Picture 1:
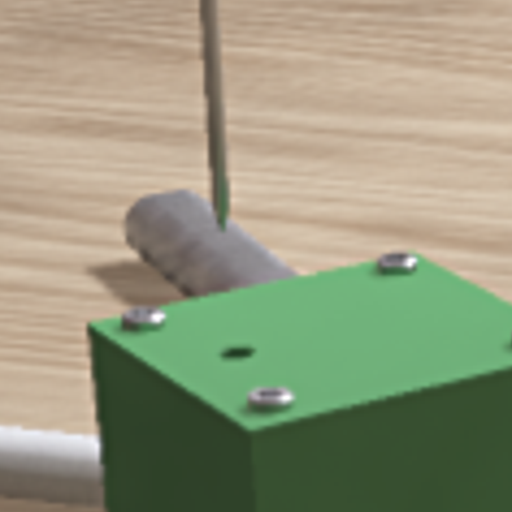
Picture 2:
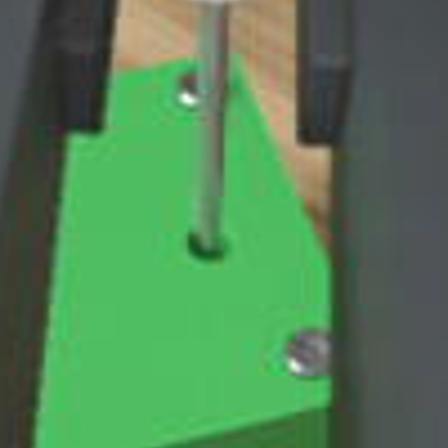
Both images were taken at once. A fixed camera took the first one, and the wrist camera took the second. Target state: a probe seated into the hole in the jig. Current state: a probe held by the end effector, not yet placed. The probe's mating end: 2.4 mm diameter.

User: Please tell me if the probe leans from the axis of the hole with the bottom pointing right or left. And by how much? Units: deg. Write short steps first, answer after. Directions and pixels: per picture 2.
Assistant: Bottom at (207, 248)
30 mm back along its center line: (213, 43)
If it were straight, that would be at (222, 45)
The difference has a component of 9.1 px left
At about 12.9 px/mm, that's 9.1 / 12.9 = 0.7 mm
Its rear end leans asin(0.7 / 30) = 1° that way, so its bottom points right
Answer: 1 deg right
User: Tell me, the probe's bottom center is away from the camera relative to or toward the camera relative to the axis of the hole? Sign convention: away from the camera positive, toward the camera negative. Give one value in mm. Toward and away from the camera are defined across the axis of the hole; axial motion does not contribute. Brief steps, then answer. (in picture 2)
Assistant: Picture 2: bottom at (207, 248), hole at (210, 242)
Picture 1: bottom at (222, 232), hole at (235, 352)
Let g be the gap along the axis, d the offset away from picture 2's camera, and s the offset to the right in picture 2
s ≈ -0.2 mm
In picture 2 it looks -0.6 mm out along the axis: 0.54 g + 0.84 d = -0.6
In picture 1 it looks 15.3 mm out along the axis: 0.94 g - 0.34 d - 0.02 s = 15.3
Solving: g = 13.0 mm, d = -9.1 mm
Answer: -9.1
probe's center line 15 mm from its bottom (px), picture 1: (215, 118)
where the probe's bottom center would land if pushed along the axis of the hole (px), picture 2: (202, 316)
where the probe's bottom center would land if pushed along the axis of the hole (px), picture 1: (230, 328)
